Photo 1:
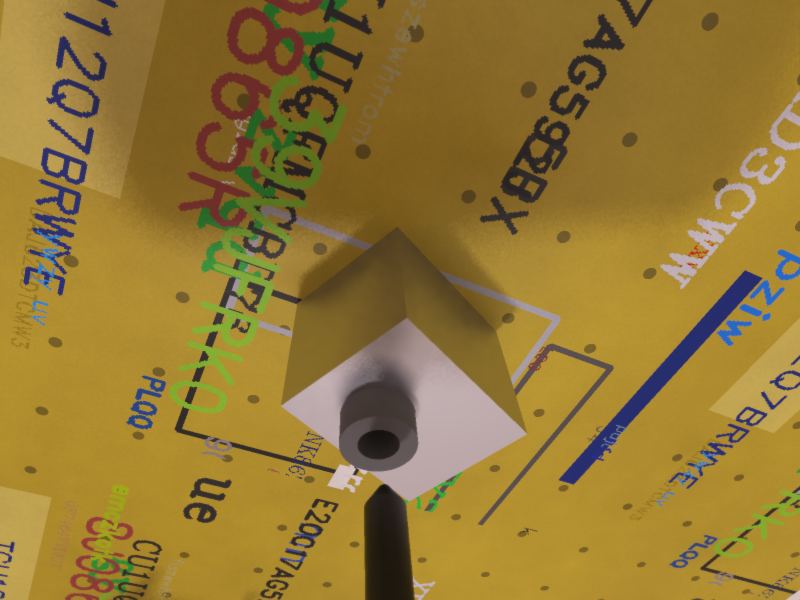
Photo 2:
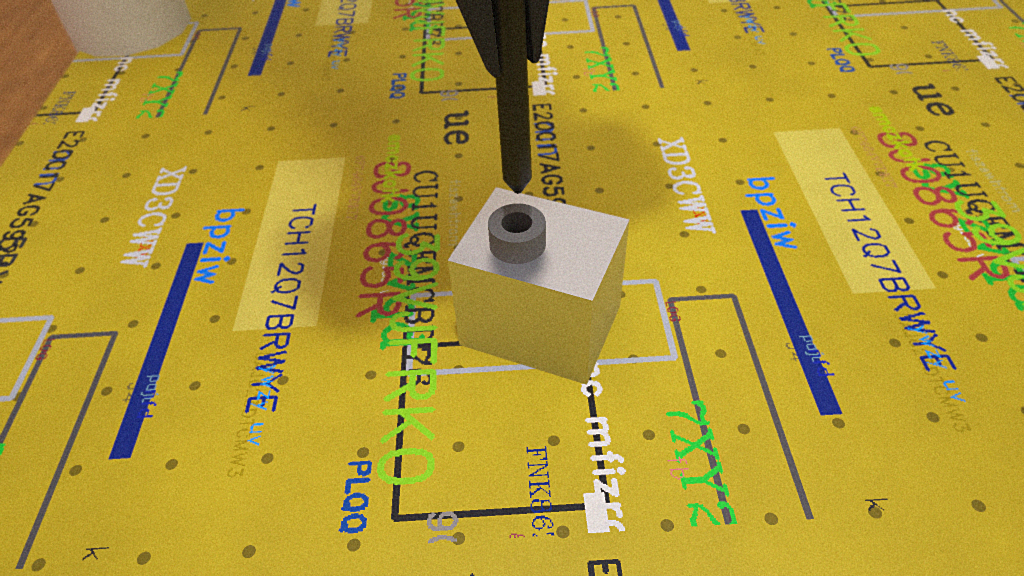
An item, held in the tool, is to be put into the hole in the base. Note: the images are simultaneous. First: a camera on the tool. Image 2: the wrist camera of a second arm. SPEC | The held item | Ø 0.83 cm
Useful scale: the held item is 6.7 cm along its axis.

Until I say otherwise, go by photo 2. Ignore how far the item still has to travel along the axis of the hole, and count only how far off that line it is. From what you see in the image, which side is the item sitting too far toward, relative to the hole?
The right
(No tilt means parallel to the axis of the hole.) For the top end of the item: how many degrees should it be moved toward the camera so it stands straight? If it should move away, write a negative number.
+3.4°
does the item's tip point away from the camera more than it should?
no
